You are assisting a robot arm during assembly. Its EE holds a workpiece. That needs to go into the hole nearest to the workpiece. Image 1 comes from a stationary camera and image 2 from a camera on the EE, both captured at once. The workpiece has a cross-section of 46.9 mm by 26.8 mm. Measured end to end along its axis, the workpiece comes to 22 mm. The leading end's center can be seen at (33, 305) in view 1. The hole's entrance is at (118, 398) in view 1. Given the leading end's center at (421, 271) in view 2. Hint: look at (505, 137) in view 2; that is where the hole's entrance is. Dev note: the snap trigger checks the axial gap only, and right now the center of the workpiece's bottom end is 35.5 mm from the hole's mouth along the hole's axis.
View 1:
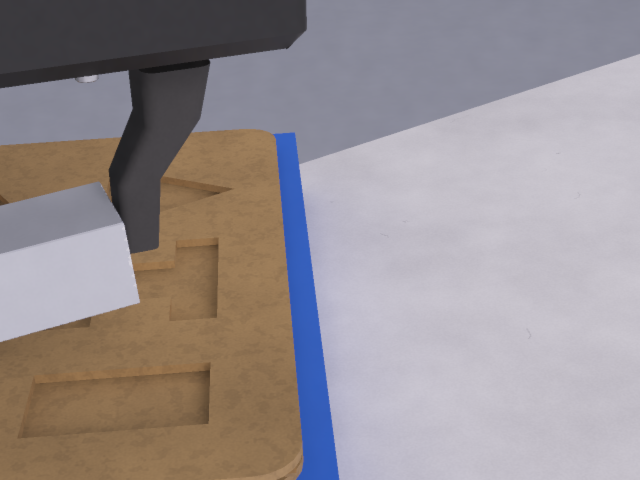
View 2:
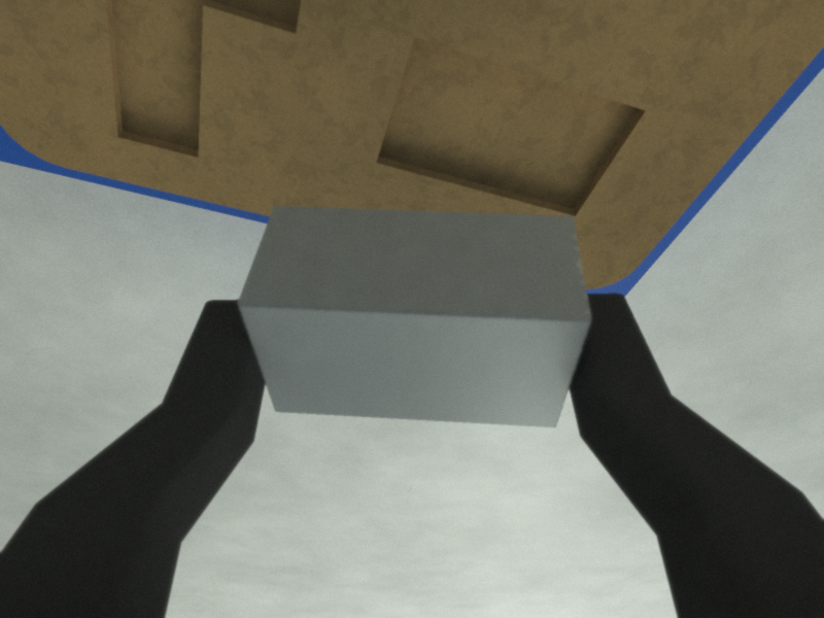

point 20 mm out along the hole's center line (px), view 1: (108, 334)
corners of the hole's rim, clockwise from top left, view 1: (34, 375), (210, 362), (208, 423), (17, 438)
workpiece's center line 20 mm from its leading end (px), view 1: (15, 232)
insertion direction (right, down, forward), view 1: [0.04, 0.88, 0.46]
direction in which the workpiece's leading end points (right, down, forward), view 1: [0.10, 0.88, 0.47]
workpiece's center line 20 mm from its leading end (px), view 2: (413, 363)
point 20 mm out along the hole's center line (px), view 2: (514, 197)
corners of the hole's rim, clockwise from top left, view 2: (414, 37), (645, 110), (575, 216), (376, 162)
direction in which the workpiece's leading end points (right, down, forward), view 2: [0.07, -0.74, 0.67]
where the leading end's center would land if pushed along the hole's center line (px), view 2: (422, 154)
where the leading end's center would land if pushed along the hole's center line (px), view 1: (55, 423)
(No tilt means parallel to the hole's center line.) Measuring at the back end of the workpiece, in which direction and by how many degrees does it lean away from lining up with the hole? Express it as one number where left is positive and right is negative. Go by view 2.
+3°
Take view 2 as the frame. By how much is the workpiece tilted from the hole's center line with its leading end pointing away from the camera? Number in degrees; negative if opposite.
1
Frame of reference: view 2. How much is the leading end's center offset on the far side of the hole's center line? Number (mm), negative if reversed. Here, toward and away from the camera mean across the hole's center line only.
2.0
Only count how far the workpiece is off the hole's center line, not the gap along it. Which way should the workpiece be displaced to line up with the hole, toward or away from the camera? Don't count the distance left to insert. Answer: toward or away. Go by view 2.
toward
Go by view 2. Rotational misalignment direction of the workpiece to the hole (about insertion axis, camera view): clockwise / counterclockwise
counterclockwise
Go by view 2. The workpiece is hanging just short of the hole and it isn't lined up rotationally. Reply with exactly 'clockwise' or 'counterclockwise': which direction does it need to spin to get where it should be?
clockwise
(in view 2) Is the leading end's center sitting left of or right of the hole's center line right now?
left
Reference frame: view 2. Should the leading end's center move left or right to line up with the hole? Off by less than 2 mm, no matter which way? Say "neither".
right
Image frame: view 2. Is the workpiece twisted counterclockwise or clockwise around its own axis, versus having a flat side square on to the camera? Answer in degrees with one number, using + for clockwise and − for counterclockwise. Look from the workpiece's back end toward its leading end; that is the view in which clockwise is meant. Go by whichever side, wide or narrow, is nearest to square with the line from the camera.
-4
